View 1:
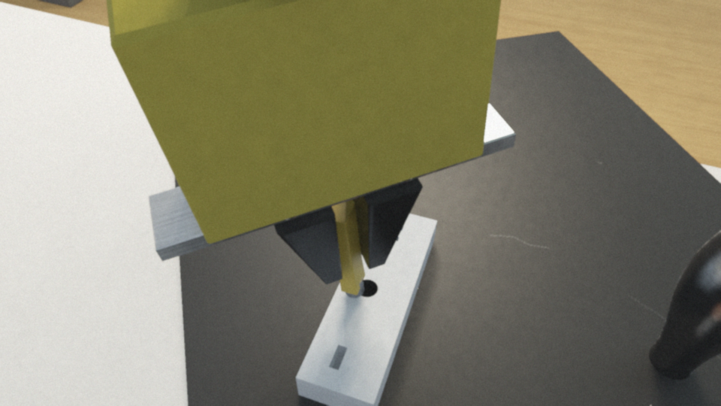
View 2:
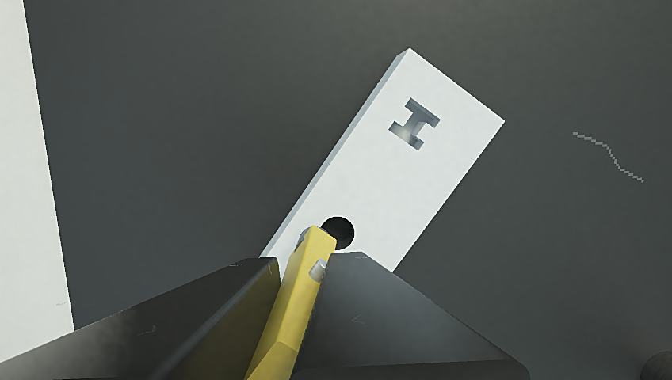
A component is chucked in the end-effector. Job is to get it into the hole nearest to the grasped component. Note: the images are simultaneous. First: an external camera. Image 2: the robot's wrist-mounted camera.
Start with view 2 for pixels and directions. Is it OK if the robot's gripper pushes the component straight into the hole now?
Not yet. Tilt the component's tail end 5.9 degrees to the right, pivoting on its tip. Move the component 5.5 mm to the right. Then push it straight in.
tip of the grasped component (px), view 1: (354, 290)
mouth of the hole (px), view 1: (367, 288)
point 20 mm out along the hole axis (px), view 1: (368, 256)
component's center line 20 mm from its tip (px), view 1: (349, 261)
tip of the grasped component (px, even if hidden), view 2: (315, 240)
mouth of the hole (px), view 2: (337, 233)
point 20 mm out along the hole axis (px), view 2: (343, 265)
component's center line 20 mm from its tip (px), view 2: (305, 277)
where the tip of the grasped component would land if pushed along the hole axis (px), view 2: (315, 238)
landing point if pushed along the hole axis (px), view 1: (354, 293)
